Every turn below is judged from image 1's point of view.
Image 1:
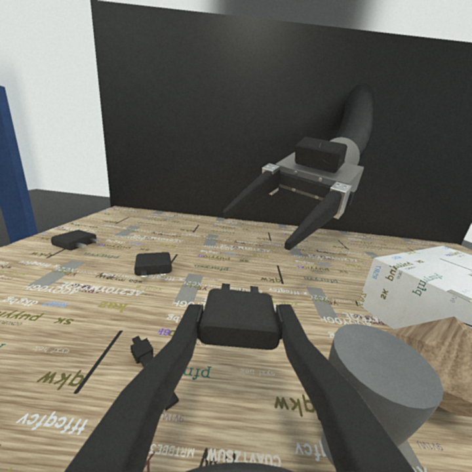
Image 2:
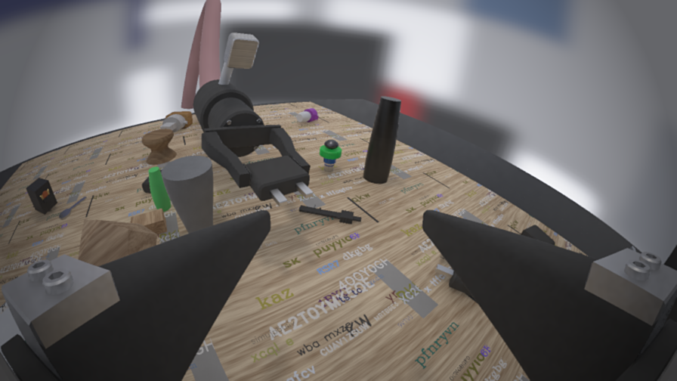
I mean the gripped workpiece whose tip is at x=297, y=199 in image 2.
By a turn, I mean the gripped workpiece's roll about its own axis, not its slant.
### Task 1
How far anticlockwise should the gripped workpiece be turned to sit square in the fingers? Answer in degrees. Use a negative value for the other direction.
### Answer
6.0
